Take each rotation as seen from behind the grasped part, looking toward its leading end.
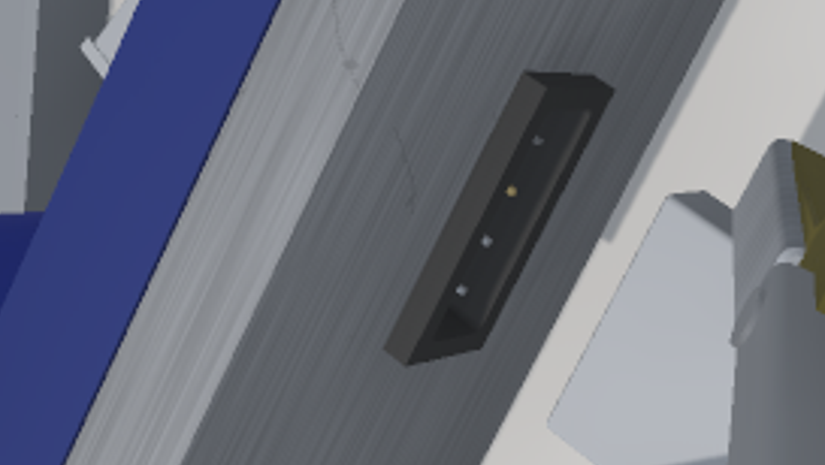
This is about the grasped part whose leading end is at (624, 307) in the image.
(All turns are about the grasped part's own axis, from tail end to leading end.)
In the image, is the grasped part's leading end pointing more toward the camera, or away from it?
away
